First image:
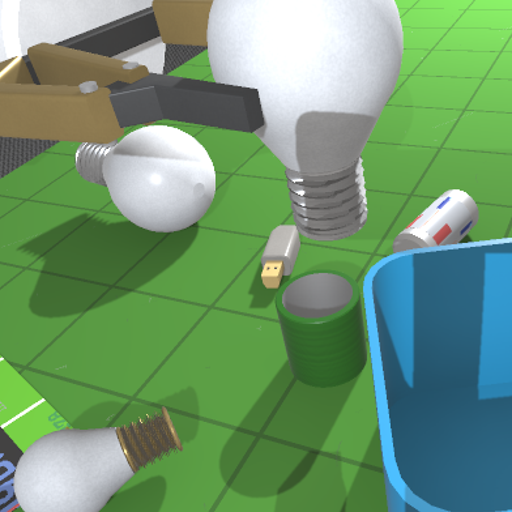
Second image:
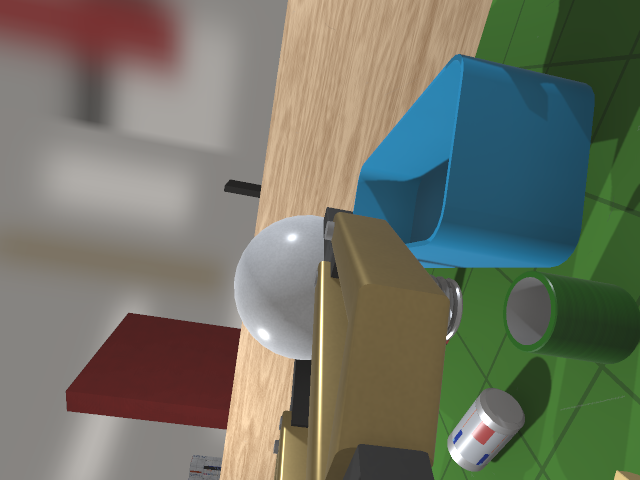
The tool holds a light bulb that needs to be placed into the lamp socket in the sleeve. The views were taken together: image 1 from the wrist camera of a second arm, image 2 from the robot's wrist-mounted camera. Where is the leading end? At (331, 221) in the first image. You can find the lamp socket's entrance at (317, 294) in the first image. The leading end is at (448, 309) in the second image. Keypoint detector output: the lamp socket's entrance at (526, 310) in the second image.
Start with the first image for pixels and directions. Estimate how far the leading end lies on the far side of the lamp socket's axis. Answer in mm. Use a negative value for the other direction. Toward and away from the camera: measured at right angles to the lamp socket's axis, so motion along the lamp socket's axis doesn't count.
4.2

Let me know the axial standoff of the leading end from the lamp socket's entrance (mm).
27.6 mm

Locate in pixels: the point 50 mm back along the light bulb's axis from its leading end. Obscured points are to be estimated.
(310, 77)

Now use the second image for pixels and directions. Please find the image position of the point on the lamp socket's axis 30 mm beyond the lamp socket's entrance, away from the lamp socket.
(454, 298)

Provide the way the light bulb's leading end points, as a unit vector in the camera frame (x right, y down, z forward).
[0.98, 0.18, 0.11]

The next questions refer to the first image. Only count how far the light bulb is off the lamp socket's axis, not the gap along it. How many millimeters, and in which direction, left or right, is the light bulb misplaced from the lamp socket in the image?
9.2 mm, right

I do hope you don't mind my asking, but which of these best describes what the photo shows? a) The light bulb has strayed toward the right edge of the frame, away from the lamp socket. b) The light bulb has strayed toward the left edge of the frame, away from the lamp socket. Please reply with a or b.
a

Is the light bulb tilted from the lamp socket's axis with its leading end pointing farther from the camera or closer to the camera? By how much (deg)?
0°

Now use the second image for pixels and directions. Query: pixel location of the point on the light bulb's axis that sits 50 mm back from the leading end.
(328, 289)

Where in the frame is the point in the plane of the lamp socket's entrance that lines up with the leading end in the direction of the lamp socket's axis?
(511, 319)

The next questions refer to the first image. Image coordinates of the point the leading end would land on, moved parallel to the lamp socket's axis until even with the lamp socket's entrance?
(340, 284)

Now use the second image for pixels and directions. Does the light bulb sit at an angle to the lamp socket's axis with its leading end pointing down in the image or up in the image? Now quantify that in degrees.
Down, 1°
